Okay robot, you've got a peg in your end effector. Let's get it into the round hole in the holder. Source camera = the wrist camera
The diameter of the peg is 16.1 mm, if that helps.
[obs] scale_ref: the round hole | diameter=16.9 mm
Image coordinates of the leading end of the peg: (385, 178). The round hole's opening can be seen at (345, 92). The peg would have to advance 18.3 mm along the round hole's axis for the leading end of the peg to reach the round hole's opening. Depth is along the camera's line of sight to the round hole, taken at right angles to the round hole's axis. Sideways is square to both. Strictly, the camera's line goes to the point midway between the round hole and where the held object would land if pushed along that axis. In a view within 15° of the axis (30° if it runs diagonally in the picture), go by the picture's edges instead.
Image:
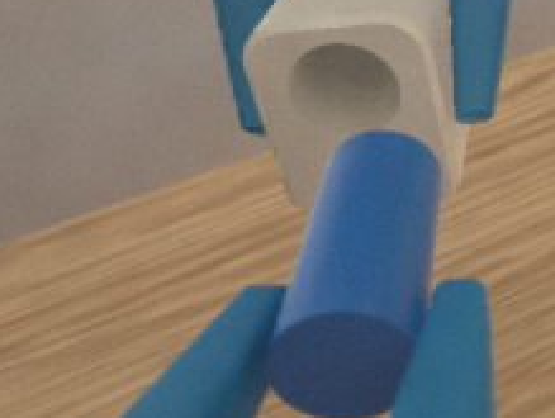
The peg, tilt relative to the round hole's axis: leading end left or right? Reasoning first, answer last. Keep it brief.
Leading end at (385, 178)
30 mm back along its center line: (355, 318)
If it were straight, that would be at (342, 319)
The difference has a component of 12.0 px right
At about 8.96 px/mm, that's 12.0 / 8.96 = 1.3 mm
Its rear end leans asin(1.3 / 30) = 2° that way, so its leading end points left
Answer: left
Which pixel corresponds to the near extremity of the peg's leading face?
(402, 133)
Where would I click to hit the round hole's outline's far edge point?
(330, 134)
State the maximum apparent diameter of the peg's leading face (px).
117 px
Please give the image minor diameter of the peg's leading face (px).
93 px
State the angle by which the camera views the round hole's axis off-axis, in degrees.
30 degrees
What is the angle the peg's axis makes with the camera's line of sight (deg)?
33 degrees
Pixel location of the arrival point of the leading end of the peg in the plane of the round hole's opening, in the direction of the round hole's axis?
(404, 116)
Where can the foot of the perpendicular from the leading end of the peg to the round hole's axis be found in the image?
(318, 152)
